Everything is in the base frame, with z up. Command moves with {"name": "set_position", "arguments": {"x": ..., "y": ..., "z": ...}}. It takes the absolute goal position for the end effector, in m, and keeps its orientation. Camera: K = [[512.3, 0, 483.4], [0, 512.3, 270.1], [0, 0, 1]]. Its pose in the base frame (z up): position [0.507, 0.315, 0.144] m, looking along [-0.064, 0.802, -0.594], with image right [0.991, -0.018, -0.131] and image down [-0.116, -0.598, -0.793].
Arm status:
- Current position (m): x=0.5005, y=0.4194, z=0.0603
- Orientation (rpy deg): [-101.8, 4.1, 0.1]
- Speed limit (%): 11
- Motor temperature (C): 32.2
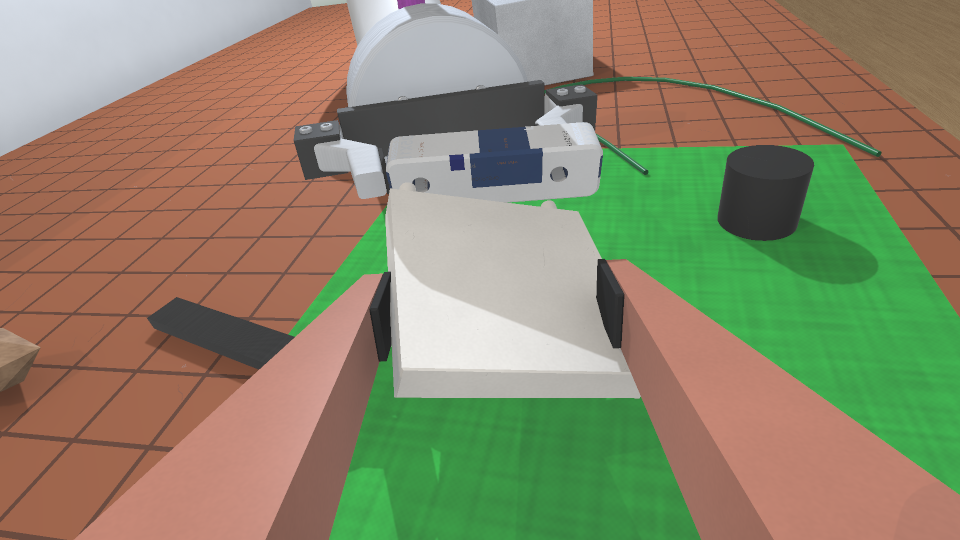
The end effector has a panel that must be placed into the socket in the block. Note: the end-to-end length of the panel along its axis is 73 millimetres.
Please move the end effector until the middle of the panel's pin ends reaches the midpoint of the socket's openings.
{"name": "set_position", "arguments": {"x": 0.5040, "y": 0.4312, "z": 0.0601}}
